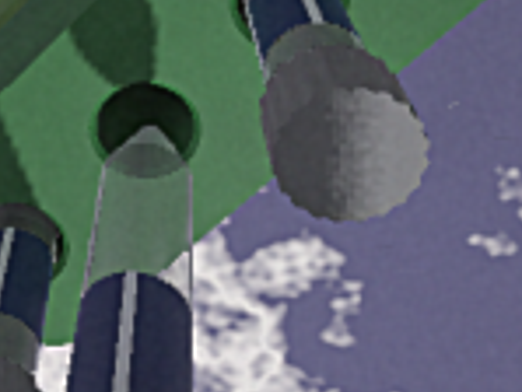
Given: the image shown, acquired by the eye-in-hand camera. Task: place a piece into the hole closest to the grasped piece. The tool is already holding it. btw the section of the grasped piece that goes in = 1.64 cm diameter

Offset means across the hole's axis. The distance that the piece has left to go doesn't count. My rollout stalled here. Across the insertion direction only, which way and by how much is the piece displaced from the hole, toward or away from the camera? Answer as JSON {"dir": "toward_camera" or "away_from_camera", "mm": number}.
{"dir": "toward_camera", "mm": 1.7}
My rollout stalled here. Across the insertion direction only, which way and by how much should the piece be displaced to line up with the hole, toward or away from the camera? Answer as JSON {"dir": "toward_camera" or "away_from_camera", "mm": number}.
{"dir": "away_from_camera", "mm": 1.7}
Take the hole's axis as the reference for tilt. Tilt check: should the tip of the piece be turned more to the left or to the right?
left
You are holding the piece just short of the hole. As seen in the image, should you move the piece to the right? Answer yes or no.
No
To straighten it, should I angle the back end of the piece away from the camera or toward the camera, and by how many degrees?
Toward the camera, 1.8 degrees
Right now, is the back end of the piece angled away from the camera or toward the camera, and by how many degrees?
Away from the camera, 1.8 degrees
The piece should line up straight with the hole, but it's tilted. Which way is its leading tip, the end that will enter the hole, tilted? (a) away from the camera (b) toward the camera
b
